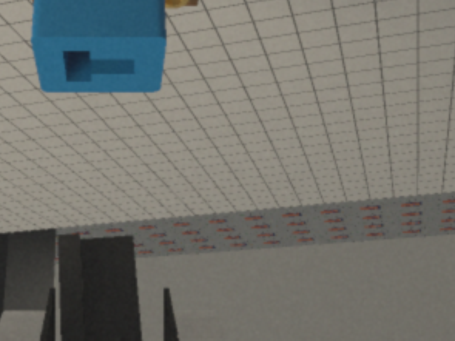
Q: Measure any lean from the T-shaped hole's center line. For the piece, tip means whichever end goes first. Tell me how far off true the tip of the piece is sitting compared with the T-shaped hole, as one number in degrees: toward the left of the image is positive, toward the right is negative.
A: 4°
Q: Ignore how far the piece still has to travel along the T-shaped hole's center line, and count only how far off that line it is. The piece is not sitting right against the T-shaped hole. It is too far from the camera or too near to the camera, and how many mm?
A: Too near to the camera, by 3 mm.
